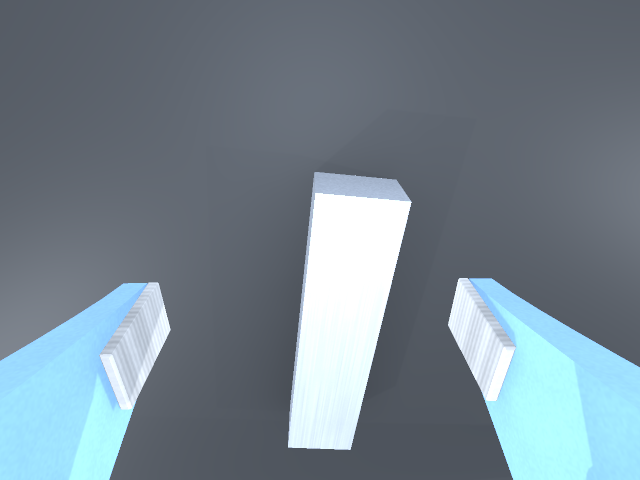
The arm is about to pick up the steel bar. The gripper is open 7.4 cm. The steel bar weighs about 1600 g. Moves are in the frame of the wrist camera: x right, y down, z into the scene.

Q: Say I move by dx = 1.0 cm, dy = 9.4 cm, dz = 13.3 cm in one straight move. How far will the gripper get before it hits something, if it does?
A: All the way

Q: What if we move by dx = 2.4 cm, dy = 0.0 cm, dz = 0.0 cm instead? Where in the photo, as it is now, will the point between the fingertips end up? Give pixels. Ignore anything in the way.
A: (405, 304)

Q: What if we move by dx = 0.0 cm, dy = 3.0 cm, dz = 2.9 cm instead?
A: (312, 377)
